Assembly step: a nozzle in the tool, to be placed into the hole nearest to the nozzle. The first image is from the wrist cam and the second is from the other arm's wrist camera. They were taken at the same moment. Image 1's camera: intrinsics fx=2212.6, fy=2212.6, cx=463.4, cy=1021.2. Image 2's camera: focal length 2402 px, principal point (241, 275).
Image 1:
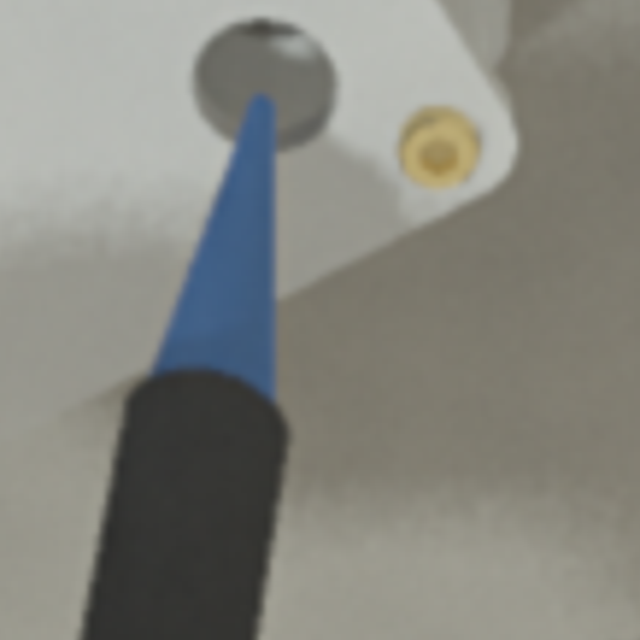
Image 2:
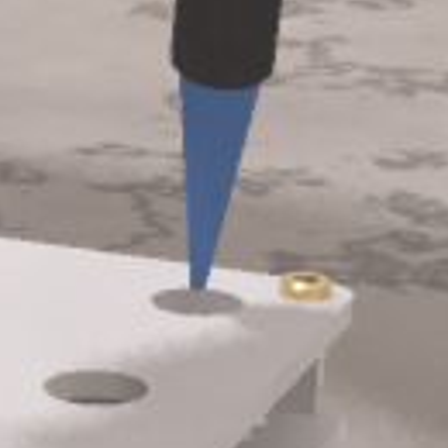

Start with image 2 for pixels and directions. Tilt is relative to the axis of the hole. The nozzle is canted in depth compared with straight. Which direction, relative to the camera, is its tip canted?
Away from the camera
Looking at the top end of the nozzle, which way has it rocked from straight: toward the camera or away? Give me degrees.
Toward the camera, 14°
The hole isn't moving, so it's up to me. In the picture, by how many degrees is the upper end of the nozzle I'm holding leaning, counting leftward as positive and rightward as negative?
-3°
